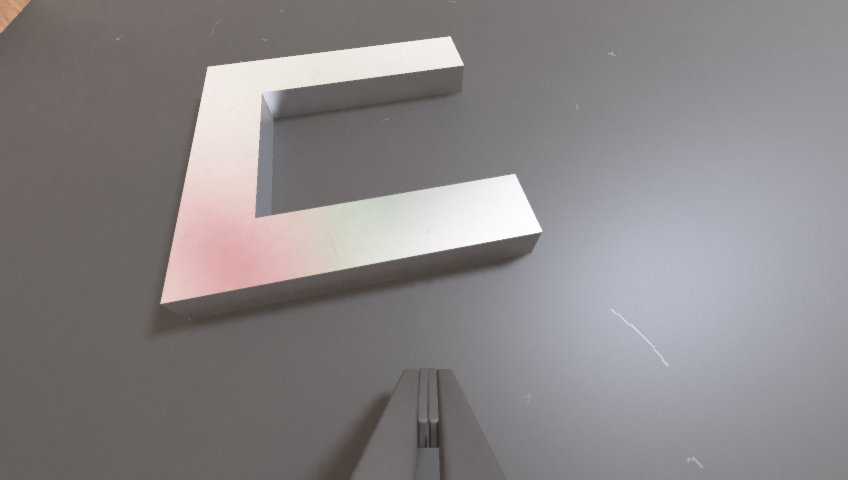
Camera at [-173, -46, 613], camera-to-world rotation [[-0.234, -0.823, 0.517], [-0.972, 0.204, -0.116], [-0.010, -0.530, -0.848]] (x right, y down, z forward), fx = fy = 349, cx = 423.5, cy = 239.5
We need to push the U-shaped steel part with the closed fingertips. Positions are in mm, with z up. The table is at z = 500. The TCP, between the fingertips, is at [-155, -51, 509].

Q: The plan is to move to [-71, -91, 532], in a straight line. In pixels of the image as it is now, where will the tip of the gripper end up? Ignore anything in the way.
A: [481, 101]

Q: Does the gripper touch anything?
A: No
